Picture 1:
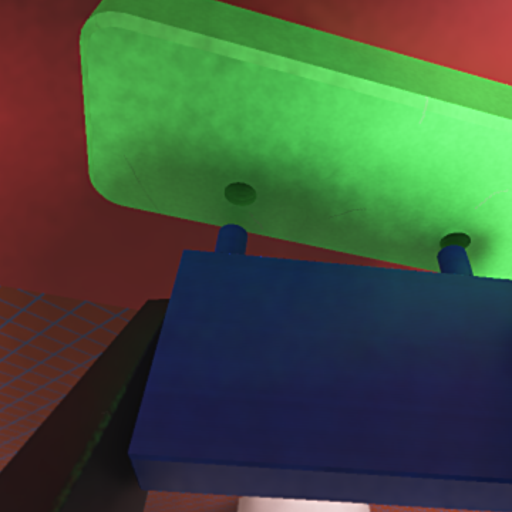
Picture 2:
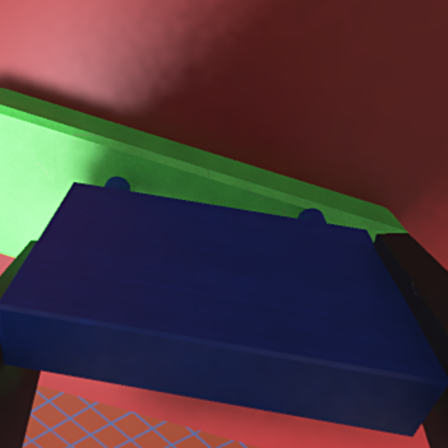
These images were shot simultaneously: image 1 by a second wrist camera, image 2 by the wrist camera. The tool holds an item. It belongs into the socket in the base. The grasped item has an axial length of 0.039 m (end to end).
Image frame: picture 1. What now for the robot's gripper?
Tilt the item's tail end 4 degrees away from the camera, pivoting on its leading end. Twist it 9 degrees clockwise, as seen from its tail end. Shift the item 1.5 mm right and 4.4 mm towards the camera. Then push it straight in.

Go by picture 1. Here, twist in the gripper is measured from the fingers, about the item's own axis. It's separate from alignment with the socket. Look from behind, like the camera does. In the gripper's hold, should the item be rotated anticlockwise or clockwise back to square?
It should be rotated anticlockwise by 12 degrees.
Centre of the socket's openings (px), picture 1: (351,219)
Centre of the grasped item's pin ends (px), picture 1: (343,242)
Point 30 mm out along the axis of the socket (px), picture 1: (359,393)
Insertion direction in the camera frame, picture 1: [0.04, -0.74, 0.67]
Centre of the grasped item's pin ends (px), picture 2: (213,201)
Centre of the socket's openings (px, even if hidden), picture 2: (206,218)
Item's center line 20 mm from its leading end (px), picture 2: (213,267)
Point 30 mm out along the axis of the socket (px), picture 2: (207,322)
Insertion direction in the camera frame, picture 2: [0.08, -0.39, 0.92]
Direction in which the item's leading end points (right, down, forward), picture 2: [0.10, -0.46, 0.88]
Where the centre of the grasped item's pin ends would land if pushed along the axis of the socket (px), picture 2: (213,198)
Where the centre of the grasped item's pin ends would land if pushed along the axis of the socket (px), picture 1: (343,237)
